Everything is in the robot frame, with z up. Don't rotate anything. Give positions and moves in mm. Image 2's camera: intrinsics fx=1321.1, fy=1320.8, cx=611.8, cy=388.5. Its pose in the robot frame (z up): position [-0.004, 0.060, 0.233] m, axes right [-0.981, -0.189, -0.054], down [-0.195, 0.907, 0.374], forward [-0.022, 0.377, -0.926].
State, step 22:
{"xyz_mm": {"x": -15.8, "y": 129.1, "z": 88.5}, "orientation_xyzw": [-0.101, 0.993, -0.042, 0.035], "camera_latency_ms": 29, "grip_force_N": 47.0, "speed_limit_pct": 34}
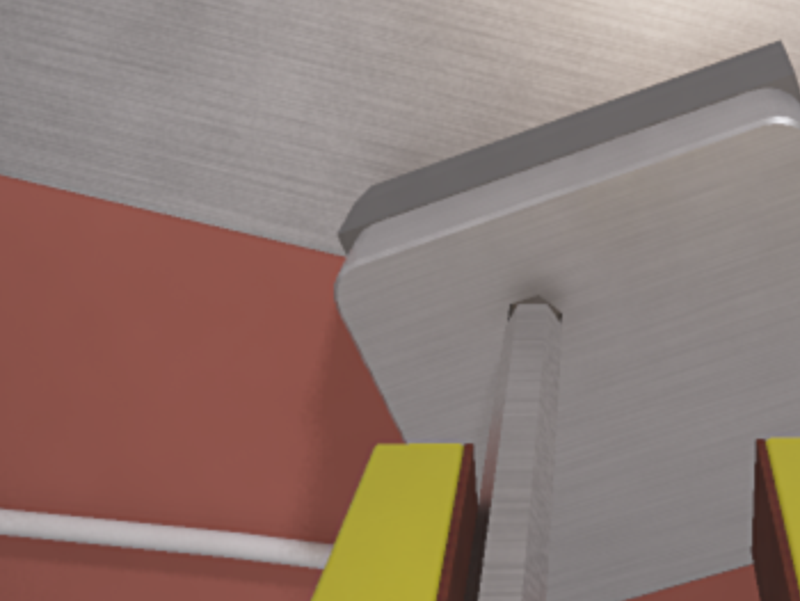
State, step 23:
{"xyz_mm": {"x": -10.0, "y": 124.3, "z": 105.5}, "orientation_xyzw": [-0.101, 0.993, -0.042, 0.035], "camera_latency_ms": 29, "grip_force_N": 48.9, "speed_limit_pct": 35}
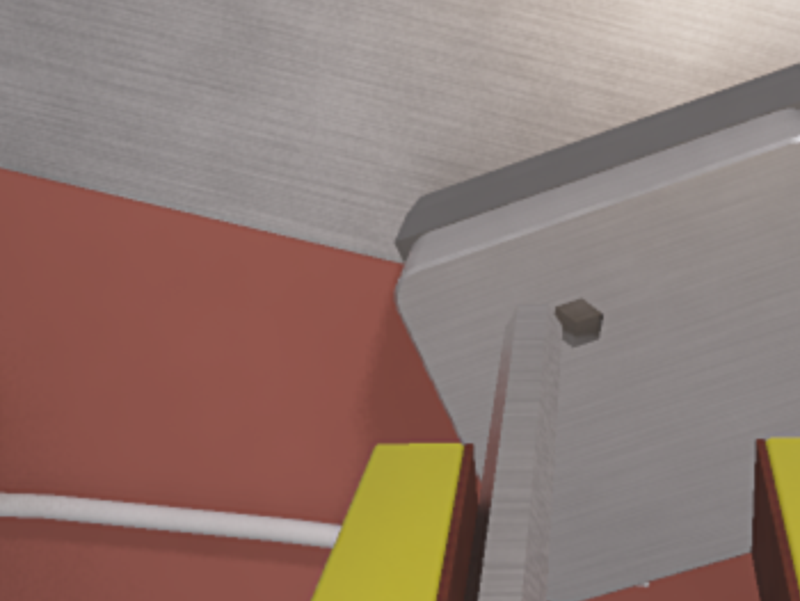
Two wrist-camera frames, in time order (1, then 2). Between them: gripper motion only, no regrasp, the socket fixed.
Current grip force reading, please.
48.9 N
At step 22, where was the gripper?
{"x": -15.8, "y": 129.1, "z": 88.5}
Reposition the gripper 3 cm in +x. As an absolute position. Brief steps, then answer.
Now at {"x": -10.0, "y": 124.3, "z": 105.5}
Move by {"x": 30.0, "y": 0.0, "z": 0.0}
x: -10.0 + 30.0 = 20.0
y: 124.3 + 0.0 = 124.3
z: 105.5 + 0.0 = 105.5
Answer: {"x": 20.0, "y": 124.3, "z": 105.5}
